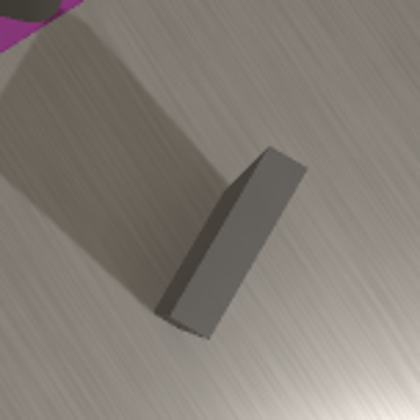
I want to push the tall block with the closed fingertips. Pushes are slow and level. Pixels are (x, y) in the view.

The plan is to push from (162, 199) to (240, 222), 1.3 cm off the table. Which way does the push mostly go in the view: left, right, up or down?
right

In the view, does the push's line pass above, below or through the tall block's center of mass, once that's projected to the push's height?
Above it

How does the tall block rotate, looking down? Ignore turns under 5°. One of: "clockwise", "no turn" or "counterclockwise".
clockwise
